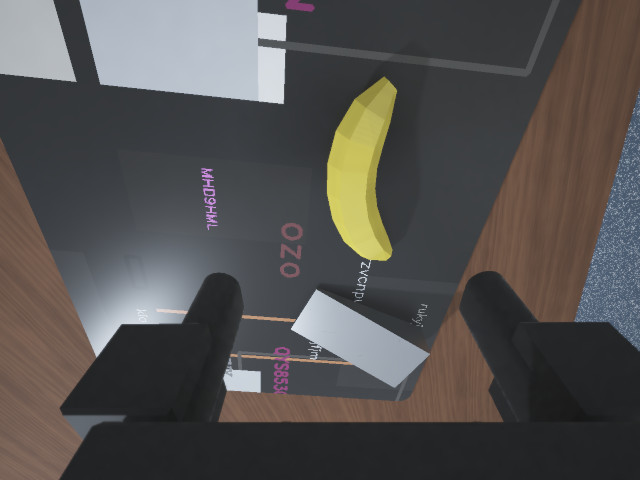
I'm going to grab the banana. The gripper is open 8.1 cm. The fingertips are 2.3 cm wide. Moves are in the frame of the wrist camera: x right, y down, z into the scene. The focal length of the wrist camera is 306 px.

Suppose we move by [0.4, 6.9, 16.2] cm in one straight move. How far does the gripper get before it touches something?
About 13.4 cm

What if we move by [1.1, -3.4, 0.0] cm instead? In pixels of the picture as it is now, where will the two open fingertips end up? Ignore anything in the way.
[271, 205] and [491, 202]

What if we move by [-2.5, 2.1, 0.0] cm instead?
[176, 351] and [395, 350]

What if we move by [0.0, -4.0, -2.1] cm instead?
[225, 176] and [494, 173]

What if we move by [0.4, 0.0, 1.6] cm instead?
[261, 288] and [452, 287]

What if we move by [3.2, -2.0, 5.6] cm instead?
[325, 241] and [471, 240]

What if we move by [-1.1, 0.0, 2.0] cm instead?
[230, 287] and [416, 286]

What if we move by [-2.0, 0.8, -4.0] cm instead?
[116, 357] and [453, 356]
